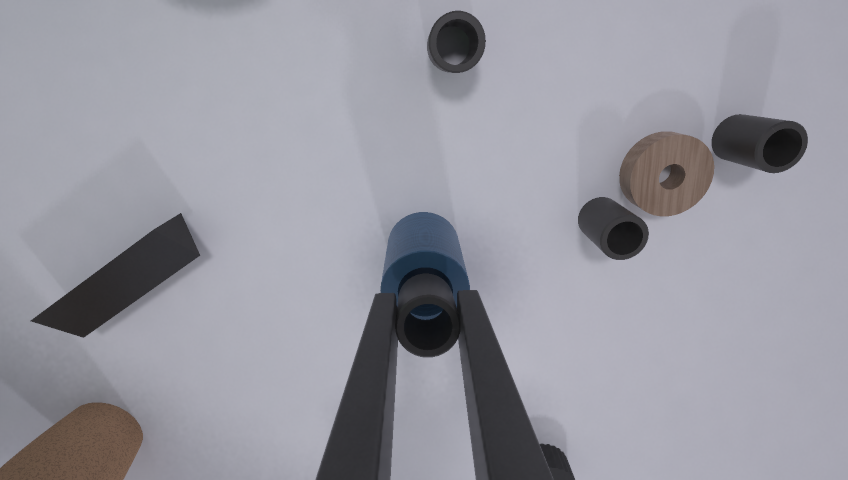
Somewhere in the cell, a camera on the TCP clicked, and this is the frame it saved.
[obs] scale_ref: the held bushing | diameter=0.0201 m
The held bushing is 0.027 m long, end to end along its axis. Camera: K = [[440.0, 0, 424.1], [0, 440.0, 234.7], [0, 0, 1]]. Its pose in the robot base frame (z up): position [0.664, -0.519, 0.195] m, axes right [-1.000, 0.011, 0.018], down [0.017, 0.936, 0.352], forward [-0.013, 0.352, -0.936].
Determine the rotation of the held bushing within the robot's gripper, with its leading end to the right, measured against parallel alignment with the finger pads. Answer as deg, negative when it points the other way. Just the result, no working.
-1

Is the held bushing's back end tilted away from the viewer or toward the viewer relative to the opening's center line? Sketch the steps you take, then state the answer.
If it were straight, the held bushing would be seen about 29° from end-on
It's seen about 17° from end-on
Its back end leans 29 - 17 = 12° toward the viewer, so its leading end points away from the viewer
=> Toward

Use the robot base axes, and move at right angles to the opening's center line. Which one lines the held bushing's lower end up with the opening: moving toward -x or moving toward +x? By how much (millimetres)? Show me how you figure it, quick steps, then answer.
Move to the right ≈ 0.0 mm, along [-1.00, -0.03, 0.00]
Move away from the viewer ≈ 0.0 mm, along [-0.03, 1.00, 0.00]
x: 0.0 × -1.0 + 0.0 × -0.03 = 0.0 mm
=> 0.0 mm

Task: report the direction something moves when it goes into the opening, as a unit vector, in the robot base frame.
[0.00, 0.00, -1.00]

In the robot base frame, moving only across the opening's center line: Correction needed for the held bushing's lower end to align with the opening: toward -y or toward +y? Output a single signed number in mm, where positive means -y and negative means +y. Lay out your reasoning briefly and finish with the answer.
Move to the right ≈ 0.0 mm, along [-1.00, -0.03, 0.00]
Move away from the viewer ≈ 0.0 mm, along [-0.03, 1.00, 0.00]
y: 0.0 × -0.03 + 0.0 × 1.0 = 0.0 mm
=> 0.0

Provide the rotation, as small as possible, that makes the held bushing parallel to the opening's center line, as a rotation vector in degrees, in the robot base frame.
[-12, 1, 0]

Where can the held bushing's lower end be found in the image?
(425, 300)

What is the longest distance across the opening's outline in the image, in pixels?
55 px

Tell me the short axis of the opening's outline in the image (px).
49 px

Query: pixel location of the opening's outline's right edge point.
(452, 291)

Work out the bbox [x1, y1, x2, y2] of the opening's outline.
[397, 267, 452, 316]

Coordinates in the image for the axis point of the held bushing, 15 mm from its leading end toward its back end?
(426, 313)

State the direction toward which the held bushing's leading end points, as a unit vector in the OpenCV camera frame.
[-0.03, -0.15, 0.99]

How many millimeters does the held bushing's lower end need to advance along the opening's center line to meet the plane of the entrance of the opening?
6.1 mm

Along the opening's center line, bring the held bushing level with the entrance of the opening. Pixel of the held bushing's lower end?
(425, 292)

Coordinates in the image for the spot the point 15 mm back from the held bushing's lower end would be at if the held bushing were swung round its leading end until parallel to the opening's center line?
(426, 322)
